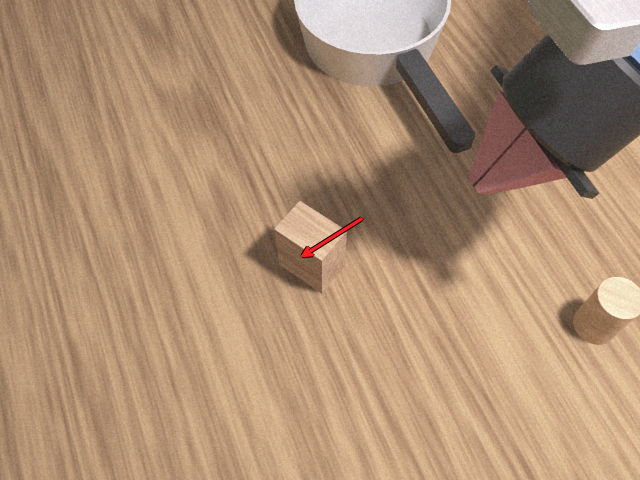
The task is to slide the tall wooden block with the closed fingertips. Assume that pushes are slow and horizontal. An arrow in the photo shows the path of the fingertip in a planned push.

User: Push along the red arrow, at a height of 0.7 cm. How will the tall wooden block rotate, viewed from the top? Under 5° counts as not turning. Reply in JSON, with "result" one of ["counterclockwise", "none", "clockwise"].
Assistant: {"result": "counterclockwise"}
